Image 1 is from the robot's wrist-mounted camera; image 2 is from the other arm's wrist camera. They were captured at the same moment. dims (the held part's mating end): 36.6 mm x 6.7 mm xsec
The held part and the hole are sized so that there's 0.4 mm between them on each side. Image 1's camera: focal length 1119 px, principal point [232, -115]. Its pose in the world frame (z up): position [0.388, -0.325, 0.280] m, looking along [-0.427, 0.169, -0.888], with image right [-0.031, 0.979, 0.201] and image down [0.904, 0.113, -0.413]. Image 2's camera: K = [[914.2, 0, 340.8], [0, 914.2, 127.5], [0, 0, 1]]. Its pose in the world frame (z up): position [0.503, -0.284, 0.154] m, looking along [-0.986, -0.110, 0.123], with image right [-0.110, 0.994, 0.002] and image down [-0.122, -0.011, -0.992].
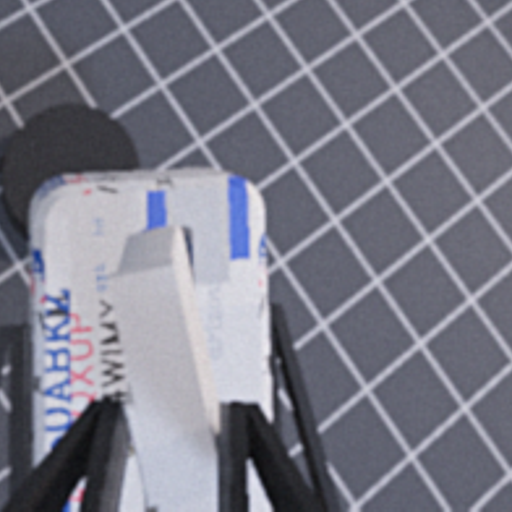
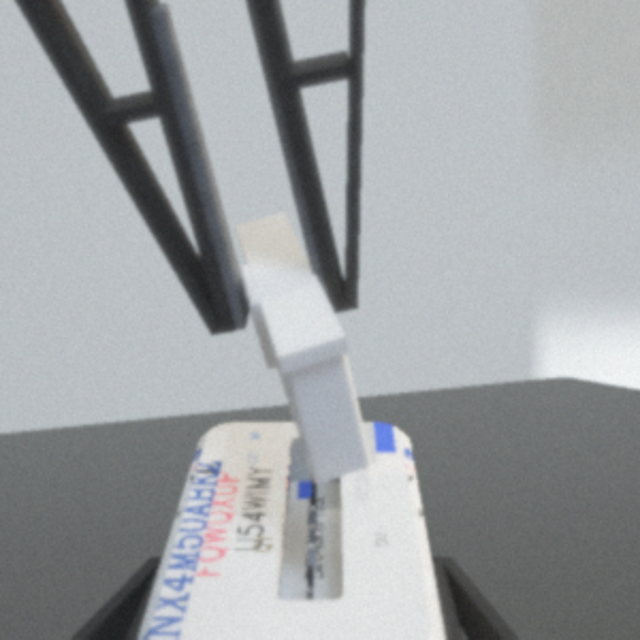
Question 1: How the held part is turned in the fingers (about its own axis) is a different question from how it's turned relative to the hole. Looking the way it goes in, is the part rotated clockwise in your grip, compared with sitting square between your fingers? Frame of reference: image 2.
No
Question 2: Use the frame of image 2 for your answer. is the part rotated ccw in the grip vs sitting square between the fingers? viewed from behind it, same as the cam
yes
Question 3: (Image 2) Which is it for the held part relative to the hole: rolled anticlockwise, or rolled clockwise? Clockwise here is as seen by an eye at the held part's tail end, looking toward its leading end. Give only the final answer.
anticlockwise
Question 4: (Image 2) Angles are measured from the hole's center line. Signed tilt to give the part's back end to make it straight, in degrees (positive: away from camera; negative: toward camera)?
+10°
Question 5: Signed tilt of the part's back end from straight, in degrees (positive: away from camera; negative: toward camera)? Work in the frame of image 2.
-10°
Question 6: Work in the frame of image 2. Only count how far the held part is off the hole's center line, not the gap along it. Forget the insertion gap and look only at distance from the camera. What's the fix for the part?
Move it toward the camera.
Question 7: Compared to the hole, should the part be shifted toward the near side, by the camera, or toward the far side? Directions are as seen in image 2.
Toward the near side, 3.0 mm.
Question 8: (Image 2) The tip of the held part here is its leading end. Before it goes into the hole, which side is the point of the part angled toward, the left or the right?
It's angled toward the right.
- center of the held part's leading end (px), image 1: [185, 376]
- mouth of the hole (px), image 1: [168, 373]
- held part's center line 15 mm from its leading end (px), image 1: [180, 438]
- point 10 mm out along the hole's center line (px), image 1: [181, 393]
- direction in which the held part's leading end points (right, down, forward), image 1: [-0.01, 0.00, 1.00]
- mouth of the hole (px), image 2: [312, 505]
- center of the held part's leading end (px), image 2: [311, 390]
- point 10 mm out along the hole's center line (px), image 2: [312, 431]
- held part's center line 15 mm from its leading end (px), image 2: [285, 287]
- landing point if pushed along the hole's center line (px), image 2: [311, 493]
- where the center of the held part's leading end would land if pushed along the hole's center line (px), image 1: [166, 349]
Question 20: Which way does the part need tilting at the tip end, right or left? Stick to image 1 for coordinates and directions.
Left
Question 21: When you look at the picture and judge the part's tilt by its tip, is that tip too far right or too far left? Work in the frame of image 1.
The tip is too far right.
